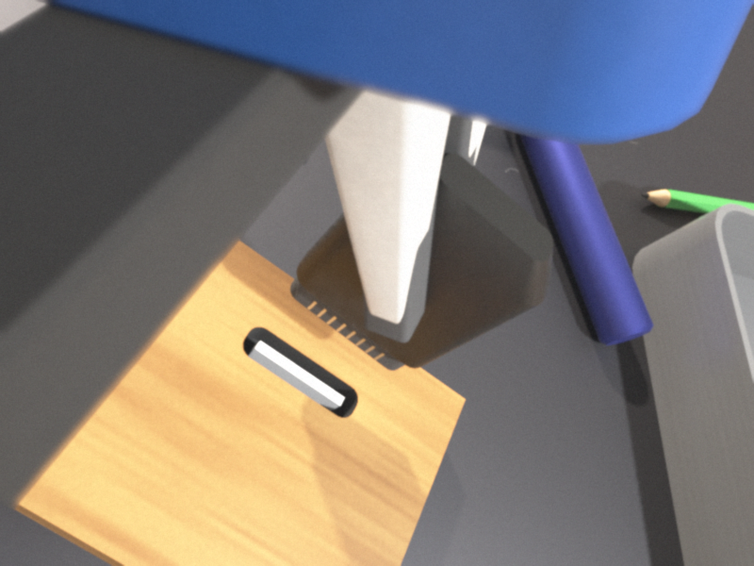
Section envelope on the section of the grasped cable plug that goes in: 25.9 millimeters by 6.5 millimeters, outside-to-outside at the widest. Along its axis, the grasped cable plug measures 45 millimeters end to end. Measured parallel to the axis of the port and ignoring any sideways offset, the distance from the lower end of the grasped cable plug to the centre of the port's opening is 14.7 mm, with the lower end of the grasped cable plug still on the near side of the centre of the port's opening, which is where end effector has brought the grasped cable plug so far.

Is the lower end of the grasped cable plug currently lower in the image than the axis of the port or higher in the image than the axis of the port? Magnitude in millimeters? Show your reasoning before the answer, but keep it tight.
Leading end at [348, 322], port at [302, 372]
Gap along the axis ≈ 14.7 mm
Pushed straight in, it lands at [319, 346]
Its miss has a component of 28.9 px up in the image
Scale that way ≈ 4.71 px/mm
Offset = 28.9 / 4.71 = 6.1 mm
Final answer: 6.1 mm higher
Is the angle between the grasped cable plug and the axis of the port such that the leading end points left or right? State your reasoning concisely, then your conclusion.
Leading end at [348, 322]
30 mm back along its center line: [435, 255]
If it were straight, that would be at [430, 255]
The difference has a component of 4.9 px right
At about 5.93 px/mm, that's 4.9 / 5.93 = 0.8 mm
Its rear end leans asin(0.8 / 30) = 2° that way, so its leading end points left
Final answer: Left
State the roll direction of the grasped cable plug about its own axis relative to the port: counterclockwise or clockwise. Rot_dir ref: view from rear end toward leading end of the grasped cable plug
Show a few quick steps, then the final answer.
Across its leading end, its midline runs from [293, 280] to [401, 362]
Matched to the port, that would run from [292, 281] to [402, 361]
So it's rolled about 2° clockwise
Final answer: Clockwise
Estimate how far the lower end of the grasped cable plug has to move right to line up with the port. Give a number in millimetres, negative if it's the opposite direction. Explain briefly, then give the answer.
Leading end at [348, 322], port at [302, 372]
Gap along the axis ≈ 14.7 mm
Pushed straight in, it lands at [319, 346]
Its miss has a component of 16.4 px right
Scale that way ≈ 4.67 px/mm
Offset = 16.4 / 4.67 = 3.5 mm
Final answer: -3.5
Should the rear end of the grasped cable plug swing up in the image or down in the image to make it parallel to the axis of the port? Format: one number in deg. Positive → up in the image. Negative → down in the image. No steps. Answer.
0
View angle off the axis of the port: 25 degrees
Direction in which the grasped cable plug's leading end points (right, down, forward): [-0.47, 0.38, 0.80]
